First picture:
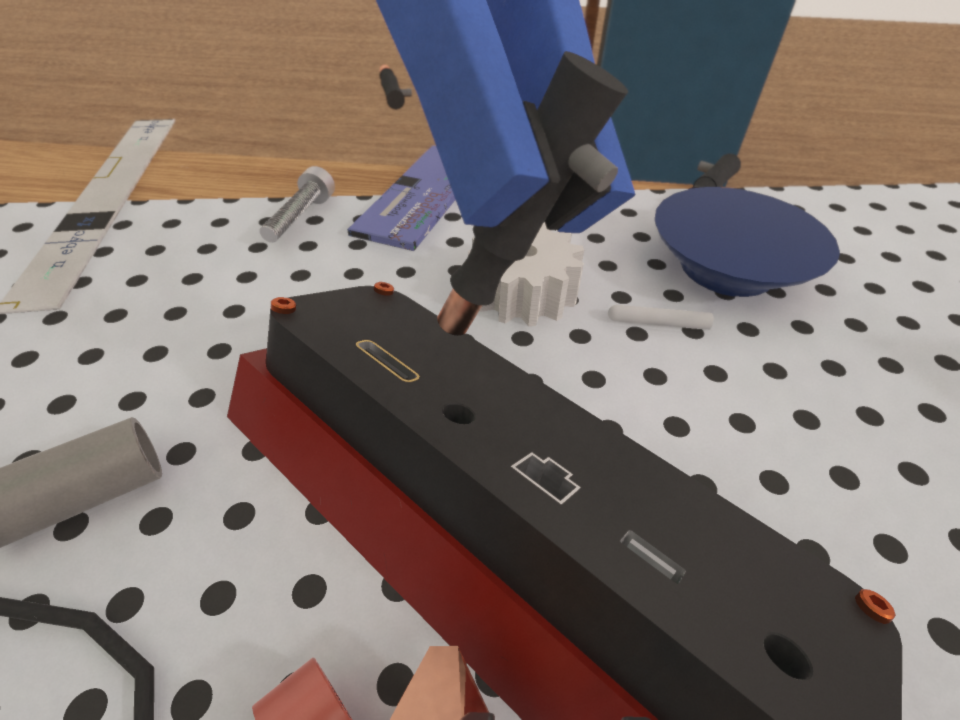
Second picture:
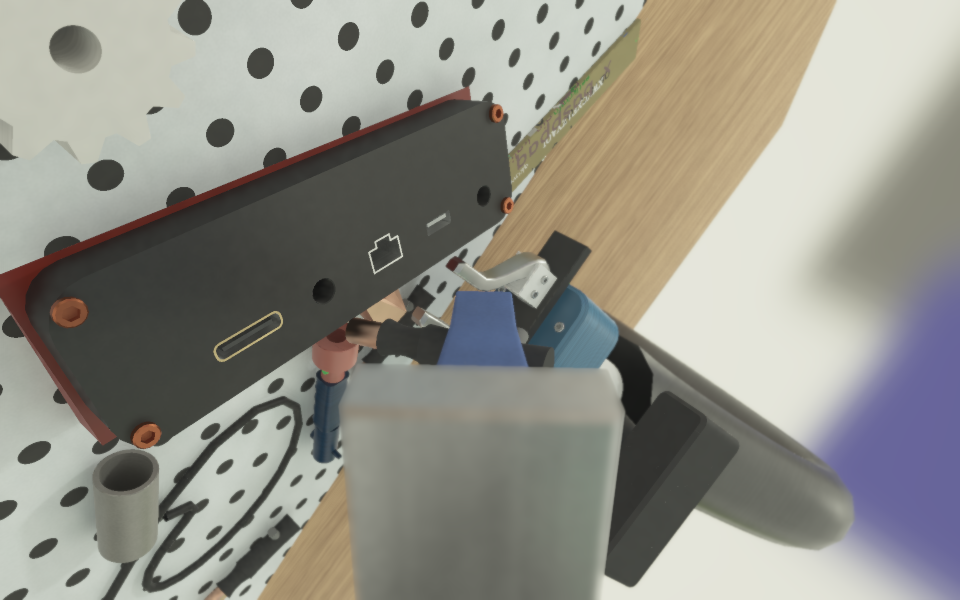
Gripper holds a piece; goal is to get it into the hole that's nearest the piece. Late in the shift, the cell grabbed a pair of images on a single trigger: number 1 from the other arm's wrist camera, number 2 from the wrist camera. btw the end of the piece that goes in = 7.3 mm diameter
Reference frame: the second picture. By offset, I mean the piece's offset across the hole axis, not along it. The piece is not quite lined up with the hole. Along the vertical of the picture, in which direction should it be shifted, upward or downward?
Upward
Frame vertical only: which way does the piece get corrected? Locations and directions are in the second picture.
Toward the top
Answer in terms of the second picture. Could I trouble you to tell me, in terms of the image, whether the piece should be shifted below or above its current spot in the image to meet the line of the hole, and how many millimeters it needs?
Above, 7 mm
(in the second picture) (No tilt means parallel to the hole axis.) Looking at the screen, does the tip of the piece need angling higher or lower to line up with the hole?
Higher
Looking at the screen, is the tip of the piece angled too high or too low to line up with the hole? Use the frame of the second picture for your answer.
Too low
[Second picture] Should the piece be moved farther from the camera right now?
Yes
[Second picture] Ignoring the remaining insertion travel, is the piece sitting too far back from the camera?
No.
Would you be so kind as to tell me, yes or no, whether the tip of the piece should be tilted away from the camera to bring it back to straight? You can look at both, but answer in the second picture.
Yes
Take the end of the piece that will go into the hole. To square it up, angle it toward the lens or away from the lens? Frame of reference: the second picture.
Away from the lens
